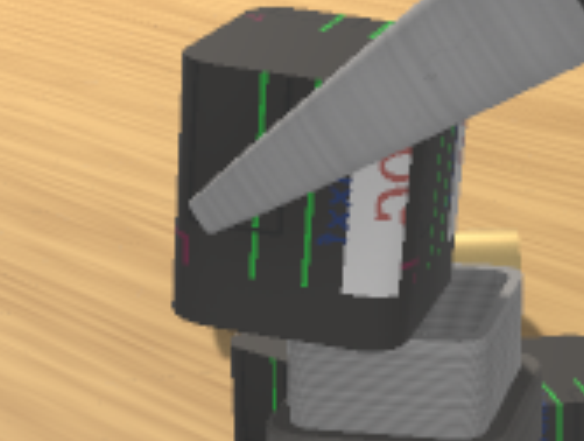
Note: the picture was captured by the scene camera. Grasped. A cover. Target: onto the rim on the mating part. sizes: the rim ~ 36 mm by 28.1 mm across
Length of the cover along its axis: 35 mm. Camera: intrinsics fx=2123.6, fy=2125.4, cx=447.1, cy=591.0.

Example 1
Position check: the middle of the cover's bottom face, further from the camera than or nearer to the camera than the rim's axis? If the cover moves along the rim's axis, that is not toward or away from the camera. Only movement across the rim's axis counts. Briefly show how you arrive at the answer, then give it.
Bottom at [316, 294], rim at [408, 297]
Gap along the axis ≈ 2.2 mm
Pushed straight on, it lands at [317, 308]
Its miss has a component of 10.1 px nearer to the camera
Scale that way ≈ 2.17 px/mm
Offset = 10.1 / 2.17 = 4.7 mm
Final answer: Nearer

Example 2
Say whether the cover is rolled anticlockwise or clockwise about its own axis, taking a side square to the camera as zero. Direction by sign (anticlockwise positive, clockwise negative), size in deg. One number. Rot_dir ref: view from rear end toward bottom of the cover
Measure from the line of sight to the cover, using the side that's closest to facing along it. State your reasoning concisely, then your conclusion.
Across its bottom, its midline runs from [205, 276] to [429, 312]
Square to the camera, that would run from [200, 284] to [432, 303]
So it's rolled about 13° clockwise
Final answer: -13

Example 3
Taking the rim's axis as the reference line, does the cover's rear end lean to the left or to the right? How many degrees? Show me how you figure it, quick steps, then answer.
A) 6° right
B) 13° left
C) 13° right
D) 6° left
Bottom at [316, 294]
30 mm back along its center line: [332, 79]
If it were straight, that would be at [310, 77]
The difference has a component of 21.8 px to the right
At about 7.49 px/mm, that's 21.8 / 7.49 = 2.9 mm
Its rear end leans asin(2.9 / 30) = 6° that way, so its bottom points to the left
Final answer: A

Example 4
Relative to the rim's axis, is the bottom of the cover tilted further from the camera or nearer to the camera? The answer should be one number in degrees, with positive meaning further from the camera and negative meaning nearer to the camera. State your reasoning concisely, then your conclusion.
If it were straight, the cover would be seen about 73° from end-on
It's seen about 72° from end-on
Its rear end leans 73 - 72 = 1° nearer to the camera, so its bottom points further from the camera
Final answer: 1

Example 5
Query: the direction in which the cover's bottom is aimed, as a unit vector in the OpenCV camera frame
[-0.10, 0.89, 0.44]

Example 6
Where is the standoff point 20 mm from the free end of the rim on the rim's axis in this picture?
[407, 158]
